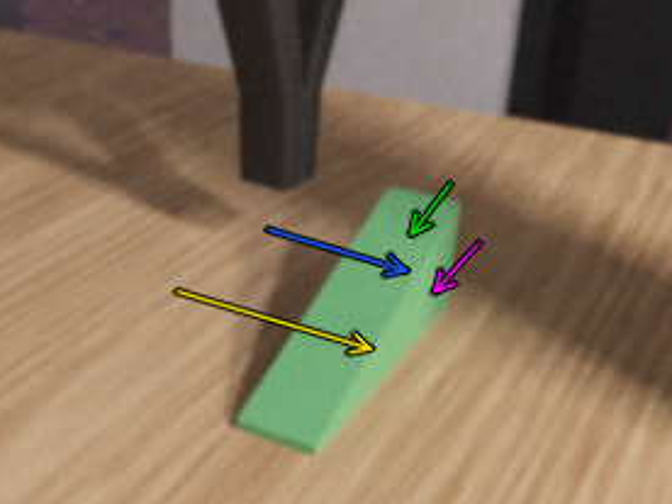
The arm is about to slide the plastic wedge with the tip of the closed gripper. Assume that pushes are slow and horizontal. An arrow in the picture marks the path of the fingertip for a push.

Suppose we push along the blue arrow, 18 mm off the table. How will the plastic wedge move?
It slides, and turns clockwise by about 25° (seen from above).
